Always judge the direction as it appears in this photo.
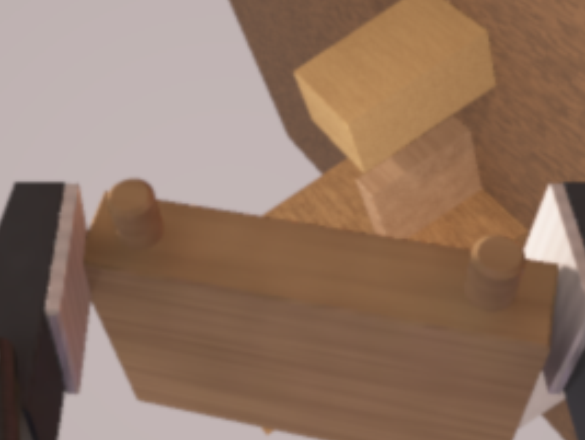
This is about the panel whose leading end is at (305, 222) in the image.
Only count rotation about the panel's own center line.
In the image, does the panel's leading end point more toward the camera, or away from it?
Toward
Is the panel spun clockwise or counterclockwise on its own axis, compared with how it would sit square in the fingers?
Clockwise
